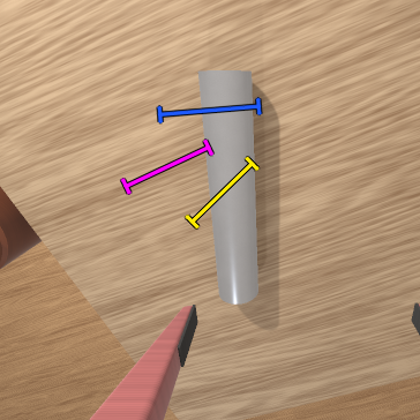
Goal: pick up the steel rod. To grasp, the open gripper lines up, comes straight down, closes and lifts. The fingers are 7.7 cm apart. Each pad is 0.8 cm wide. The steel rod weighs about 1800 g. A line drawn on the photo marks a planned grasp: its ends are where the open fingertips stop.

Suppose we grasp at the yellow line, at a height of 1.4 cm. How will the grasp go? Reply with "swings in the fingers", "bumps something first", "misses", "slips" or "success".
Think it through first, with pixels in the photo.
Open fingertips: (192, 221) and (252, 163)
Way in: a finger hits the steel rod at (247, 165).
Answer: bumps something first
